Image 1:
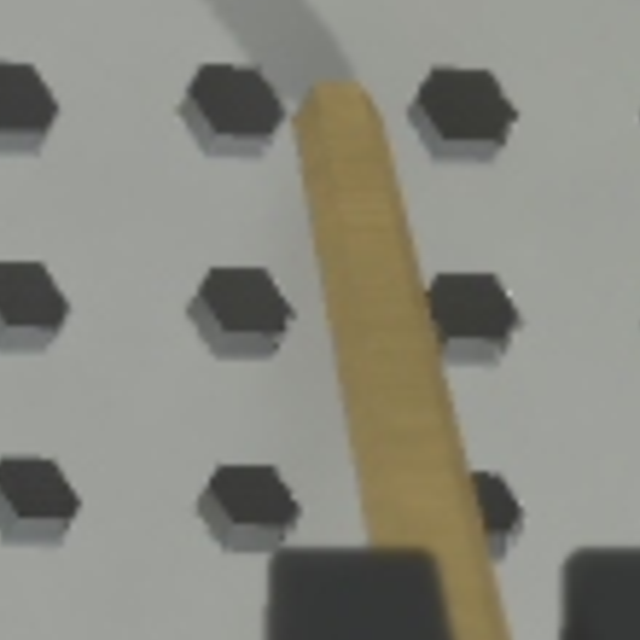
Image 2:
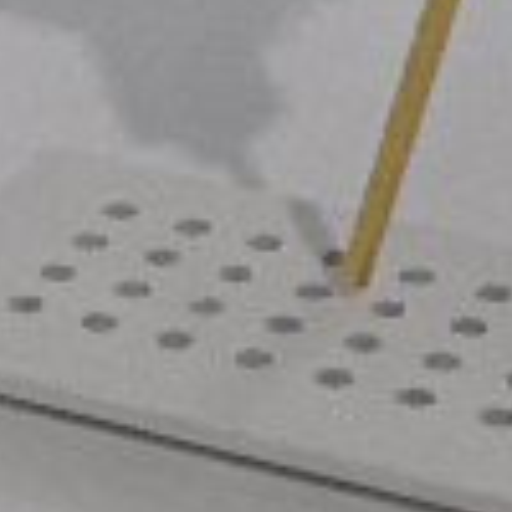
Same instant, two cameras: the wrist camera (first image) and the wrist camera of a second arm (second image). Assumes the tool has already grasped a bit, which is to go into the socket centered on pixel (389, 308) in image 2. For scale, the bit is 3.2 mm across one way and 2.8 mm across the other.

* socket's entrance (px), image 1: (460, 115)
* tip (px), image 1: (336, 116)
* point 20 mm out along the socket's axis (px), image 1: (389, 318)
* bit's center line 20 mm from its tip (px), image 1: (378, 312)
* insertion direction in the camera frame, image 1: [0.20, -0.27, 0.94]
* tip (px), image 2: (352, 282)
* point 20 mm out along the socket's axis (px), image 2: (405, 124)
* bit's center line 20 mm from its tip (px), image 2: (407, 109)
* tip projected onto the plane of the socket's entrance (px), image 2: (351, 297)
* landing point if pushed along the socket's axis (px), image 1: (342, 101)
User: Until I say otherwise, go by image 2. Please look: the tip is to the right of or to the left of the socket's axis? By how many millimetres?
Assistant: 3.9 mm left
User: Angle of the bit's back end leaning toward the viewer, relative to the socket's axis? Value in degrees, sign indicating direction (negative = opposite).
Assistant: 3
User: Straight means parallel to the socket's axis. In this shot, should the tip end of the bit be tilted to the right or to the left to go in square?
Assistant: It should be tilted to the right.
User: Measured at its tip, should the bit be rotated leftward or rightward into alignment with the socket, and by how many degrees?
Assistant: Rightward, 11°
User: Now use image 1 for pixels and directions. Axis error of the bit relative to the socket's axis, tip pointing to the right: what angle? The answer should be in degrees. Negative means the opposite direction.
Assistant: -11
